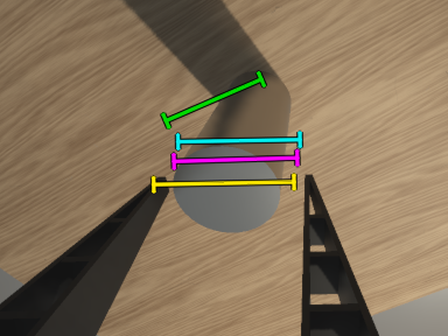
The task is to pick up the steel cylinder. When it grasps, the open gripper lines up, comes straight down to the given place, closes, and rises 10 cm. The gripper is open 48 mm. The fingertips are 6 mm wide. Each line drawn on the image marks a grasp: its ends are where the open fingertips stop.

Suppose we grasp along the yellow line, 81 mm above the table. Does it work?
Yes.
